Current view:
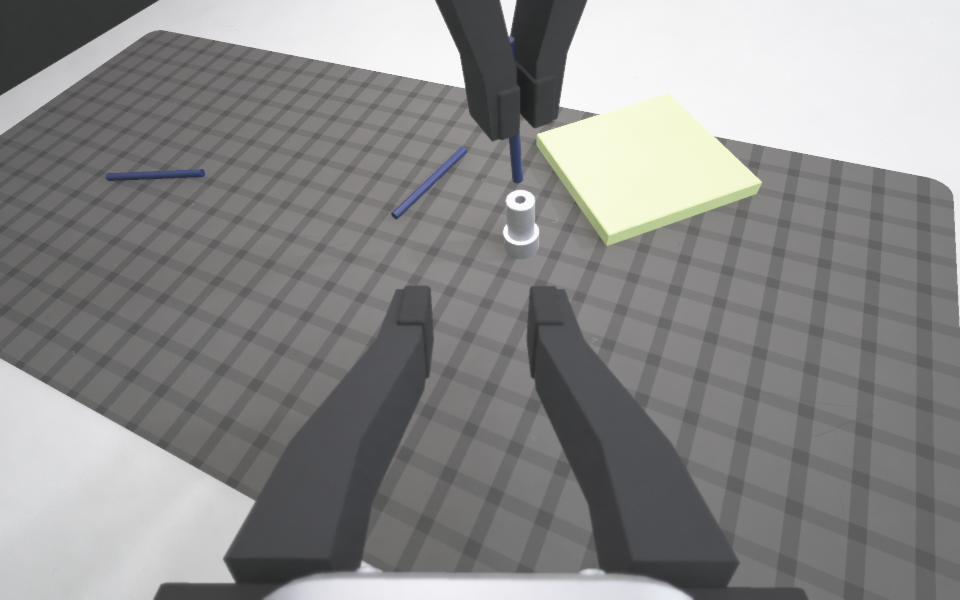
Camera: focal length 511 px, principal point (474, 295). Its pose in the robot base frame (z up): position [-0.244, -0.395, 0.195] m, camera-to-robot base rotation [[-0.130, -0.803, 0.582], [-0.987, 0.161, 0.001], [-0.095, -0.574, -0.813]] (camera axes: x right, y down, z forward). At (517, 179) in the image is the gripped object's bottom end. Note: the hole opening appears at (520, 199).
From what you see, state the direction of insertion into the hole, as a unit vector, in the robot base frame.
[0.00, 0.00, -1.00]

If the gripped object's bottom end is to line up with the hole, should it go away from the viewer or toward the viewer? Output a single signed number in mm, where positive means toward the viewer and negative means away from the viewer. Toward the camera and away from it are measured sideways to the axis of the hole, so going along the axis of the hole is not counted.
0

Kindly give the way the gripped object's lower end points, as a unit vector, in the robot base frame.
[0.01, -0.04, -1.00]

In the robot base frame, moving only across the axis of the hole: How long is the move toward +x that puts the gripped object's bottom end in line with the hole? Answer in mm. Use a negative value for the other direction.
0

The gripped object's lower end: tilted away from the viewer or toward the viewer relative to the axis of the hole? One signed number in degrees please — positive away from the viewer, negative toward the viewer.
1

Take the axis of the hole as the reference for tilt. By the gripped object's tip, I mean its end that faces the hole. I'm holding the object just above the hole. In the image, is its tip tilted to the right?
Yes

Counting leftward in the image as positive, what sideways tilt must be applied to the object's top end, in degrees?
-2°

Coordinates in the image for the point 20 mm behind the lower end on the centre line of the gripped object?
(514, 142)

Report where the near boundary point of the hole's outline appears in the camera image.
(520, 203)

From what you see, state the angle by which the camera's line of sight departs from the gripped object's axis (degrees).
47°

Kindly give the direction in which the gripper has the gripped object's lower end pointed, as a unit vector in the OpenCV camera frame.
[0.13, 0.56, 0.82]

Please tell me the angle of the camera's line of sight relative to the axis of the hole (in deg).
46°

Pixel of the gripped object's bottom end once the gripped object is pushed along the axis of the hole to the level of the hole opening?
(518, 200)

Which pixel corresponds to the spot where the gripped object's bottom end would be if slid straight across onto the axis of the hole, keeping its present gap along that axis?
(519, 179)
